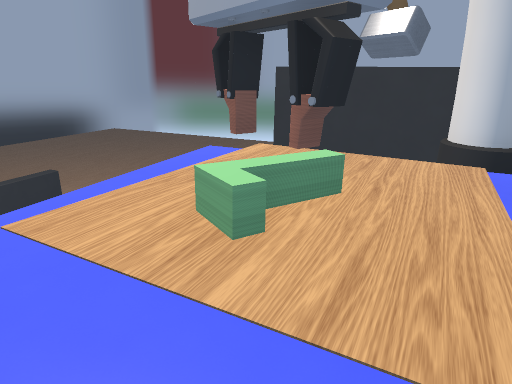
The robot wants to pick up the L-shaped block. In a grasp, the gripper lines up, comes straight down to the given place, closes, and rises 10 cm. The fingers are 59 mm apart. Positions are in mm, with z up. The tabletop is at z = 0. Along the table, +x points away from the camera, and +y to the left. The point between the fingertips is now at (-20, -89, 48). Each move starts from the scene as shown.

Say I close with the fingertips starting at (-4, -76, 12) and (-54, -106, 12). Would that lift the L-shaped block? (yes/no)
yes

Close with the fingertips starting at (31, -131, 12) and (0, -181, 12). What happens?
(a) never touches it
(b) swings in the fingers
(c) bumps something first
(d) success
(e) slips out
e

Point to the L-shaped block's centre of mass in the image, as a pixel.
(268, 184)

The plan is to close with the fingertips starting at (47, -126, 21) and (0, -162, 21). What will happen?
It's held firmly, and lifts cleanly.

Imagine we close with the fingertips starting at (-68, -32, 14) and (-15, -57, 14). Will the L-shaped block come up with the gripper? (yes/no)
no

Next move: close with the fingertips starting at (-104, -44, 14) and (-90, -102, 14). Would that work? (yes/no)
no

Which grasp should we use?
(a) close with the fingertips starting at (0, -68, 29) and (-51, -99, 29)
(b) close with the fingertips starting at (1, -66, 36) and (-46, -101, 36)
(a)

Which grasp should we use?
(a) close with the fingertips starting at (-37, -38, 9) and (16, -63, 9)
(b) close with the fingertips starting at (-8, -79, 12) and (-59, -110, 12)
(b)

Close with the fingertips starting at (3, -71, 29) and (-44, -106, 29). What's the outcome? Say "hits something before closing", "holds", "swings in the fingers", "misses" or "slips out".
holds
